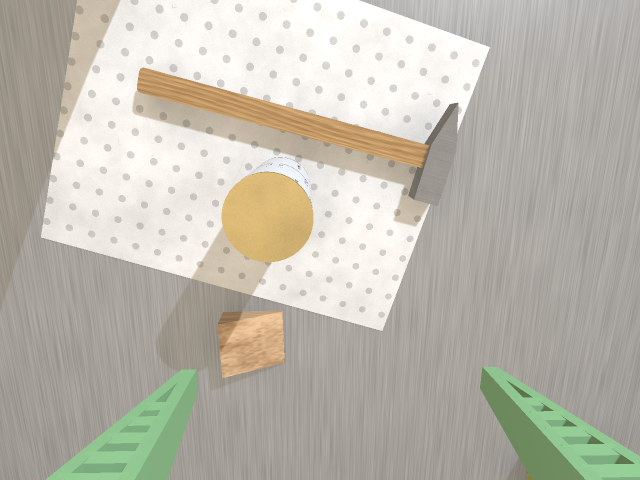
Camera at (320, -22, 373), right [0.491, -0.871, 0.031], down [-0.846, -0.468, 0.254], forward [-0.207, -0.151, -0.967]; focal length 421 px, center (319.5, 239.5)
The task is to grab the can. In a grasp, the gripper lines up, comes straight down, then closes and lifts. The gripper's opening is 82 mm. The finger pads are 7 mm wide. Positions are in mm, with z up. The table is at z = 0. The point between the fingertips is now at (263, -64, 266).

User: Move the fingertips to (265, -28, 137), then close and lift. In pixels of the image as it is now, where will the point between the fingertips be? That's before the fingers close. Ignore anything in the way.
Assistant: (270, 220)

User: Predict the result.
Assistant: The fingers miss it, and close on air.

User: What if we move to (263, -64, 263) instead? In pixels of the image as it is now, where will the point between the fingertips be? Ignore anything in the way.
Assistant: (340, 372)

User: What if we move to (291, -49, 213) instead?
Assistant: (332, 231)
